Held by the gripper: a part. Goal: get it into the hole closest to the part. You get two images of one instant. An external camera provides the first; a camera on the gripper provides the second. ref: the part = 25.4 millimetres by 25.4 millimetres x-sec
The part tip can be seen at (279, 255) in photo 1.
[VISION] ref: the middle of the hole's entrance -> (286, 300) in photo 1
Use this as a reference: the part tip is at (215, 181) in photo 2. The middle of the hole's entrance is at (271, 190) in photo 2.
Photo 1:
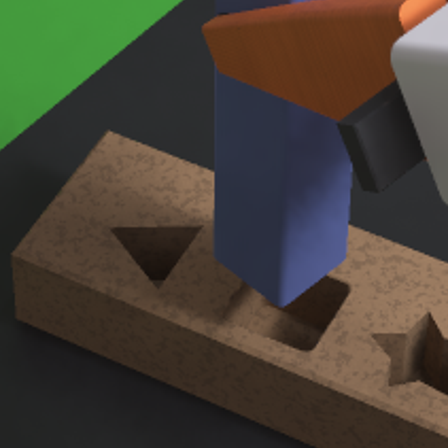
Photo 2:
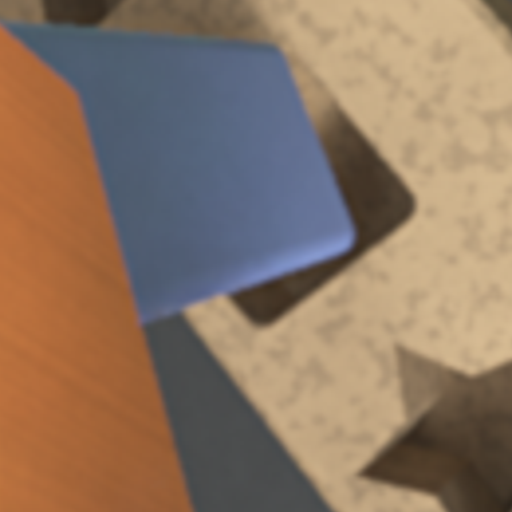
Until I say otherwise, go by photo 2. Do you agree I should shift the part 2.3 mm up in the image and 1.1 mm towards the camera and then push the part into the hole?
No. That move goes the wrong way. Roll the part 18 degrees counterclockwise, as seen from its back end. Move the part 2.3 mm down in the image and 1.1 mm towards the camera. Then guide it straight in.
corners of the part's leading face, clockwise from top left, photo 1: (209, 254), (278, 203), (350, 256), (280, 309)
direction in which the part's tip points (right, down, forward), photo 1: [0.02, 0.71, 0.71]
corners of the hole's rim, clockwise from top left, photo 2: (133, 176), (286, 42), (423, 206), (256, 334)
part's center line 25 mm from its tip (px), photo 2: (134, 193)
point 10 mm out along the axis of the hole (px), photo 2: (245, 195)
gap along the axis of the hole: 16.4 mm
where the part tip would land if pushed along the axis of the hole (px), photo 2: (259, 174)
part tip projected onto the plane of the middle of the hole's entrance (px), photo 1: (278, 296)
